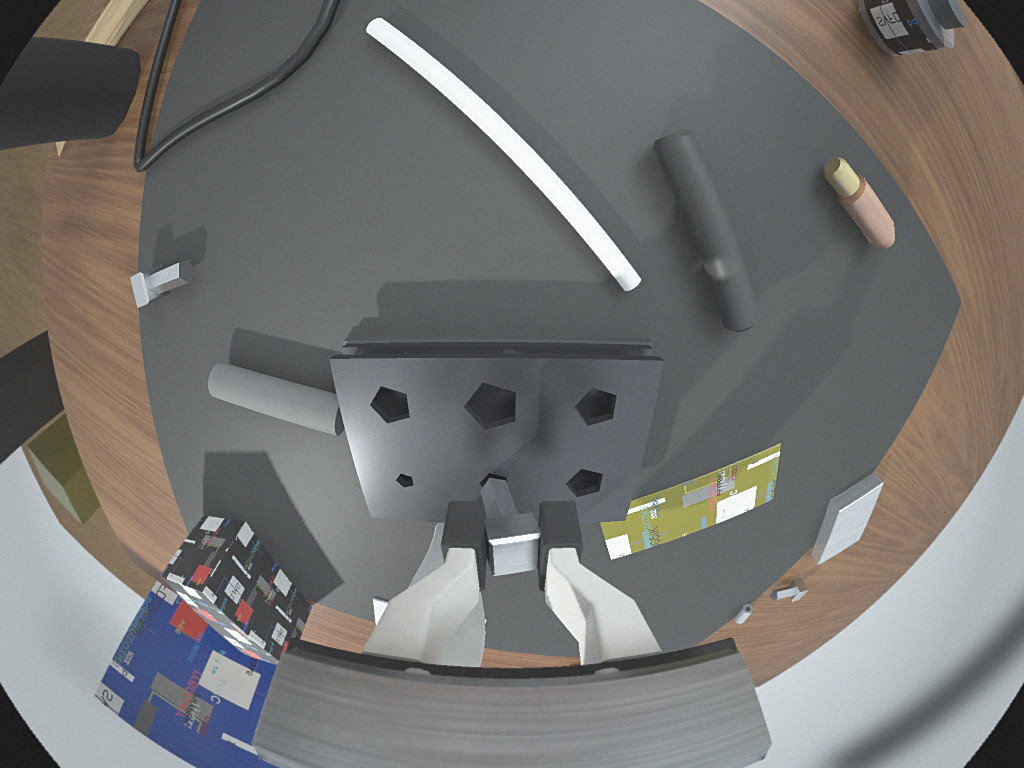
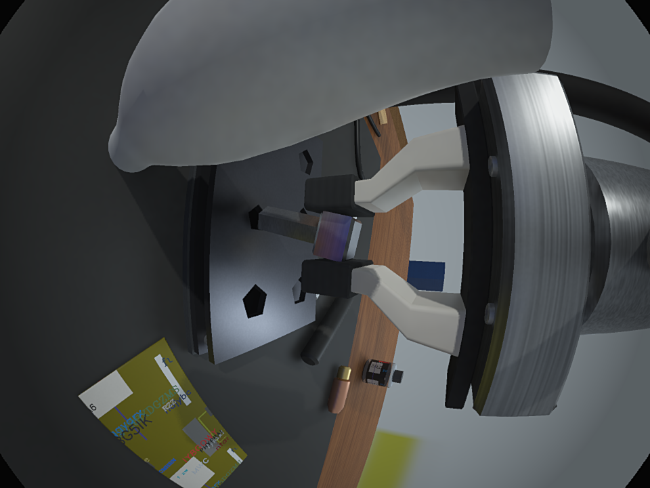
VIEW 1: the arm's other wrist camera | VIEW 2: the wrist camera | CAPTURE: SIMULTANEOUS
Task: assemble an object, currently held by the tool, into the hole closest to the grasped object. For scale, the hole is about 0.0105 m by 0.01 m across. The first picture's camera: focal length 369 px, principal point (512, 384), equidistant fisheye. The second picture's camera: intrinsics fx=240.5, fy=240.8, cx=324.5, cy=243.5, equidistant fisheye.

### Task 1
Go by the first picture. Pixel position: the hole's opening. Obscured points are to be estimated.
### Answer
(494, 484)
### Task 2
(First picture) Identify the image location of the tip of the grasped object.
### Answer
(494, 488)
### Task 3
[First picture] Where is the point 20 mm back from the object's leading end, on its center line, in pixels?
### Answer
(504, 522)
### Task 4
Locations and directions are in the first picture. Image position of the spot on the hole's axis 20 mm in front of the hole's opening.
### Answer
(492, 523)
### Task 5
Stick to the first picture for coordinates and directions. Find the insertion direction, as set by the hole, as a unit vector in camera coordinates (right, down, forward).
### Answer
[0.00, -0.45, 0.89]
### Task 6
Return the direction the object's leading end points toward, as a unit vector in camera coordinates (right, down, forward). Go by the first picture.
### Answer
[-0.20, -0.29, 0.93]
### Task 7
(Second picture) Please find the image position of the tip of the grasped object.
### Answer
(264, 218)
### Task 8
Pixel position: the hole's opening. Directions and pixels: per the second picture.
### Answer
(257, 218)
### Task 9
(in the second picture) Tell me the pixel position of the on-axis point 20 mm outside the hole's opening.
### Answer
(298, 216)
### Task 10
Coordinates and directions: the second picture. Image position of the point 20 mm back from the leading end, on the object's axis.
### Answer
(309, 229)
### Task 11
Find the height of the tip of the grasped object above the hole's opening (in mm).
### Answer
3.4
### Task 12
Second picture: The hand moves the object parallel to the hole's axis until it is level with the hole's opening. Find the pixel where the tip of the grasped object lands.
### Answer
(258, 219)
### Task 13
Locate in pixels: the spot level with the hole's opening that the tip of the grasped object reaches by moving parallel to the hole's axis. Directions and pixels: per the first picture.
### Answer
(495, 482)
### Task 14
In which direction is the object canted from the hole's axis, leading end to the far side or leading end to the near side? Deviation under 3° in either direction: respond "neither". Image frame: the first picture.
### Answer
Far side
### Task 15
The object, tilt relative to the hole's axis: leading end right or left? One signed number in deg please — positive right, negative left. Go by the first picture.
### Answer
-11
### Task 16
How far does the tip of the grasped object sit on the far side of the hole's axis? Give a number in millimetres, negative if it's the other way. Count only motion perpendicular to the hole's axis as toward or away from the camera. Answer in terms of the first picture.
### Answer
-0.7
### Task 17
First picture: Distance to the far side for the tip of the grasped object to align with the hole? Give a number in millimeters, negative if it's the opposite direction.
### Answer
0.7
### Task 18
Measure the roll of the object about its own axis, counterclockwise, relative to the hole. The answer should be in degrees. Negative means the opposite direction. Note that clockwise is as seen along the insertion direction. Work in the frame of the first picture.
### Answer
0
